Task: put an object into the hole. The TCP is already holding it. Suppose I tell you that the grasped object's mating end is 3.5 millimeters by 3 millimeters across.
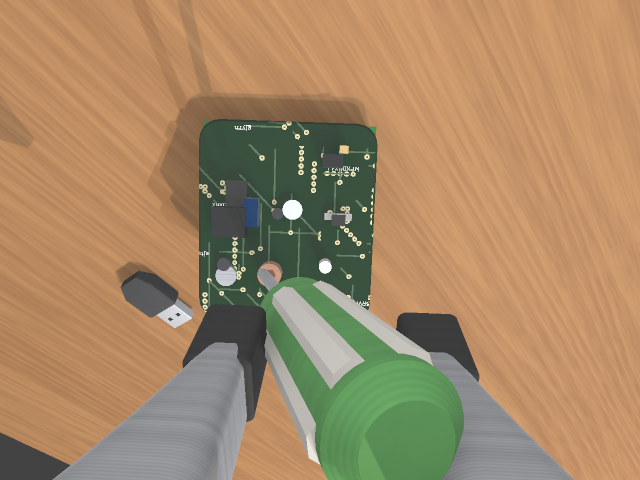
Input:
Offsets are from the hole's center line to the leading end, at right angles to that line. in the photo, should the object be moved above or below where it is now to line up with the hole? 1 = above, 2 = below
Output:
2

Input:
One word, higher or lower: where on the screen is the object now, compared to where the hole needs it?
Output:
higher

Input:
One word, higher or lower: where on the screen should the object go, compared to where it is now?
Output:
lower

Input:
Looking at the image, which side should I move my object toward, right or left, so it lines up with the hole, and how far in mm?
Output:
Right, 1.7 mm

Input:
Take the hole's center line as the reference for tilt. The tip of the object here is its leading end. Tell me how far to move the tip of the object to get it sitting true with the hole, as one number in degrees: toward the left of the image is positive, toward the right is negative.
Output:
-16°
